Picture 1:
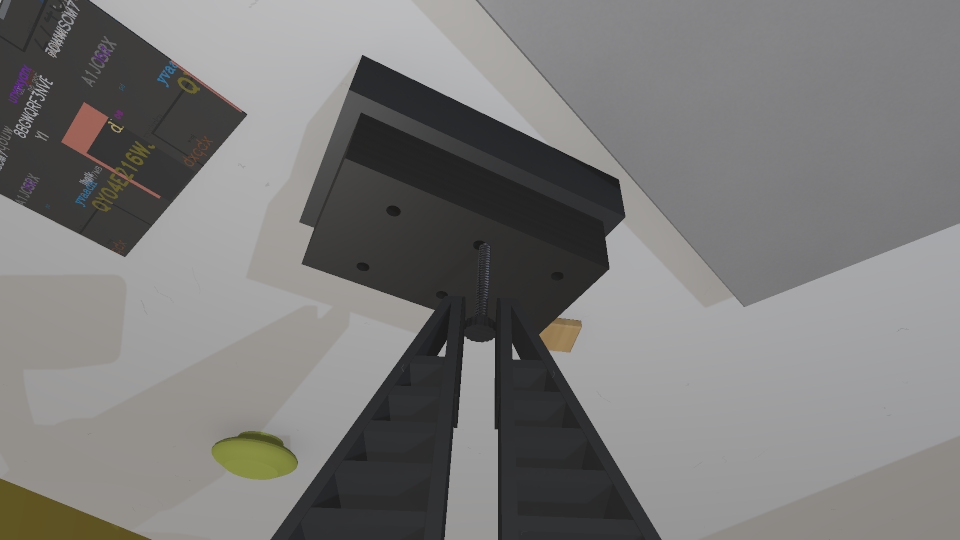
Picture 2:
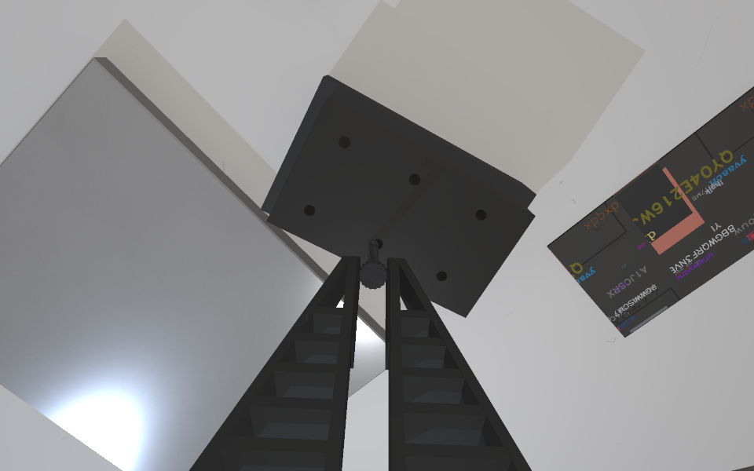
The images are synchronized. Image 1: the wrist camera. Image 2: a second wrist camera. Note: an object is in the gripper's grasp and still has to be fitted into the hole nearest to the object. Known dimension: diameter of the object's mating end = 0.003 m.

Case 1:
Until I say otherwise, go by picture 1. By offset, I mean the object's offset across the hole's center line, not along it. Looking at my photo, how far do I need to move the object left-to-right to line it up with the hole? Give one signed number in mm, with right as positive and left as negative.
-1.3 mm
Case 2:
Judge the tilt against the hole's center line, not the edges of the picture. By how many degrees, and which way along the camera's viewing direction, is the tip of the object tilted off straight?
3° toward the camera
